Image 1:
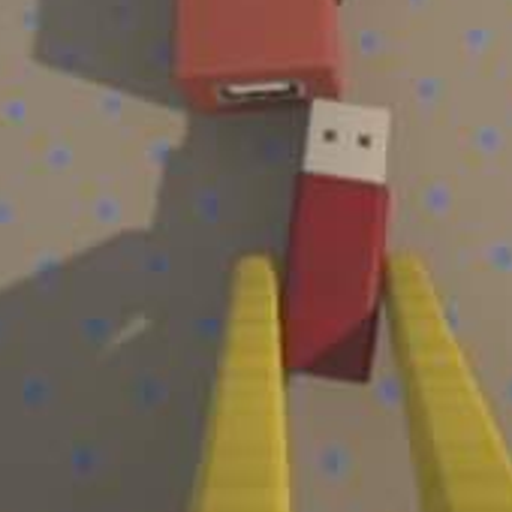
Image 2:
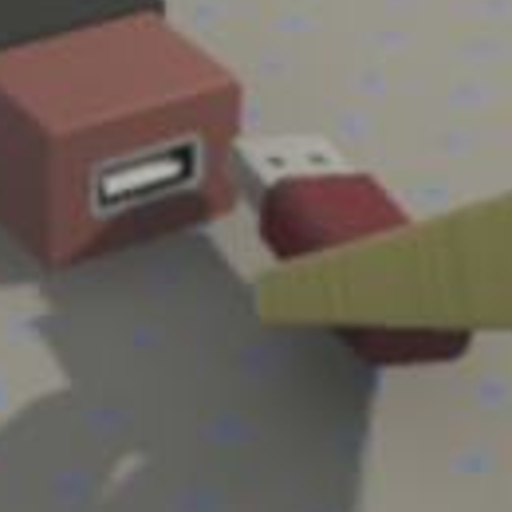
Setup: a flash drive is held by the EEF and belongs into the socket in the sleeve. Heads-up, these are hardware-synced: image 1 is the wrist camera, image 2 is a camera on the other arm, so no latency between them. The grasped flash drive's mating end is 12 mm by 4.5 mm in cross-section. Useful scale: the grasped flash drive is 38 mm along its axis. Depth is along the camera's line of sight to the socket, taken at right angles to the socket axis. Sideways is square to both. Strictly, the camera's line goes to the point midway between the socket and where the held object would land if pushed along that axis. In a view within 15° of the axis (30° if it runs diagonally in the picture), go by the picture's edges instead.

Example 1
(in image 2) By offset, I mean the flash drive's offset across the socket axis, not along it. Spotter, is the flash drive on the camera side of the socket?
No
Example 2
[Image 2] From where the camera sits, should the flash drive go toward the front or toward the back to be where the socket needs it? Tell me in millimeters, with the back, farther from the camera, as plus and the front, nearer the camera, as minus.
-9.3 mm
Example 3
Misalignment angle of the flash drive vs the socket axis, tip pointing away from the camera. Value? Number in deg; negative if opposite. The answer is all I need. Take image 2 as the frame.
6
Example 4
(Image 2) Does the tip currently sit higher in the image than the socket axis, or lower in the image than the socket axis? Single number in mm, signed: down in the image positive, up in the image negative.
-10.8
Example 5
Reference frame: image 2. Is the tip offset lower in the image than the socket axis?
no
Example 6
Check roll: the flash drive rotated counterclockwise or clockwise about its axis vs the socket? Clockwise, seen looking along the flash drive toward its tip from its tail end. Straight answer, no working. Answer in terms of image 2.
clockwise
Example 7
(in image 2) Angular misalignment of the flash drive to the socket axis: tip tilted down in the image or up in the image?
up
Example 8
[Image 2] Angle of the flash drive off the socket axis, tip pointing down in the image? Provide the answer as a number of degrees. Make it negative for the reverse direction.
-8
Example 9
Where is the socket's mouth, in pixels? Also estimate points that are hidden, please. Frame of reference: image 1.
[259, 91]
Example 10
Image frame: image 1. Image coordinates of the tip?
[349, 107]
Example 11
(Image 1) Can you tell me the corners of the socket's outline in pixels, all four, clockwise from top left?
[218, 88], [296, 82], [299, 94], [223, 99]
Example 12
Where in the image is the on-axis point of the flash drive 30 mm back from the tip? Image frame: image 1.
[328, 310]
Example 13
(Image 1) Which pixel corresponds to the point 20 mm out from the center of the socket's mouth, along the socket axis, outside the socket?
[262, 217]
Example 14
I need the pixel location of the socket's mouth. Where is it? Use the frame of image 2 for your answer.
[147, 174]
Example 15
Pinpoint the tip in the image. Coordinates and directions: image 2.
[272, 153]
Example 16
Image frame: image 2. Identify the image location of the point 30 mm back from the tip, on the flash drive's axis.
[385, 290]
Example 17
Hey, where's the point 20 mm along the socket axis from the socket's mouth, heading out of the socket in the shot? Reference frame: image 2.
[243, 257]
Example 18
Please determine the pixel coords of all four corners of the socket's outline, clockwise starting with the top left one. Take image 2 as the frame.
[98, 170], [195, 140], [194, 178], [98, 209]
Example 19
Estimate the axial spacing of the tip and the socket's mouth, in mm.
3.9 mm
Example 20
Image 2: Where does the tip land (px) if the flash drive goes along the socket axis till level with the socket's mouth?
[254, 138]
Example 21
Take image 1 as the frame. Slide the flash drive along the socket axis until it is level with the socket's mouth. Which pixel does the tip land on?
[347, 83]
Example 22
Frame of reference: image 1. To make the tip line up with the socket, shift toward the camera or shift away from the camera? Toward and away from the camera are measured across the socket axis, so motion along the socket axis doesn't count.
away
